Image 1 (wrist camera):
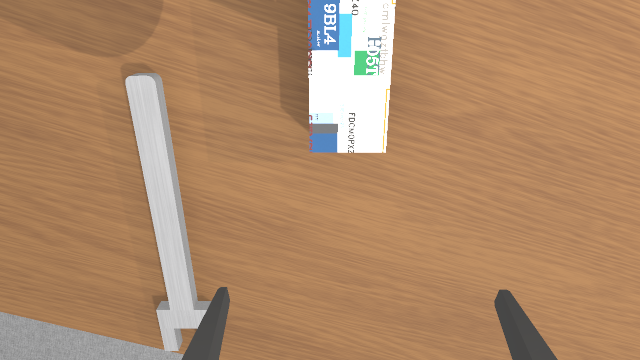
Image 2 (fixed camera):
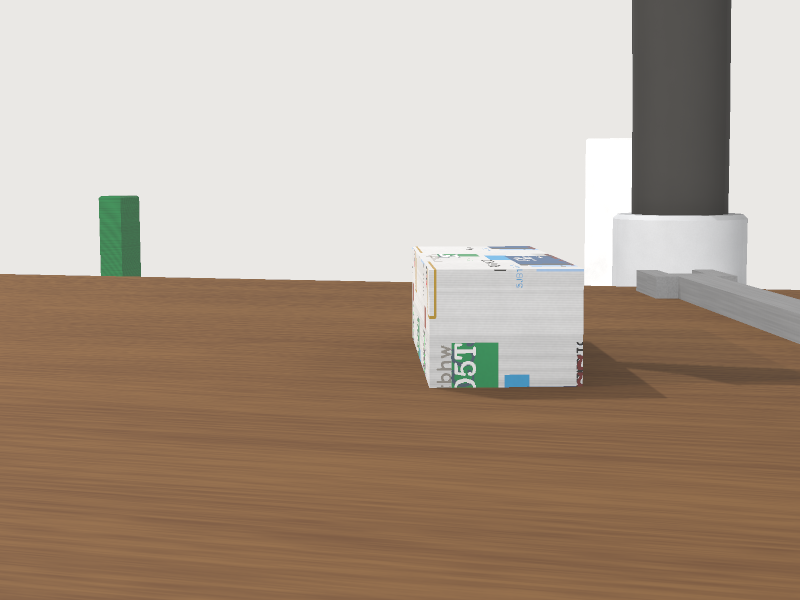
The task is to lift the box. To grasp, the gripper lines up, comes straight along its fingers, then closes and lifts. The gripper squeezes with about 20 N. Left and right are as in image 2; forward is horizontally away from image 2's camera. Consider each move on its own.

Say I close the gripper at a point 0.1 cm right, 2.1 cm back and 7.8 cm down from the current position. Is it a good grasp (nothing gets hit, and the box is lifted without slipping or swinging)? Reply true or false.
false

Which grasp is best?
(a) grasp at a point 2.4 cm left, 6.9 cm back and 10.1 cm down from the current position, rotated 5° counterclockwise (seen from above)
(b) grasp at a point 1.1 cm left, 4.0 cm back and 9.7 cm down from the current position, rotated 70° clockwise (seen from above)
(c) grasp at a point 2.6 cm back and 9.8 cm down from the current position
(c)

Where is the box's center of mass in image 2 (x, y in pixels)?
[486, 307]
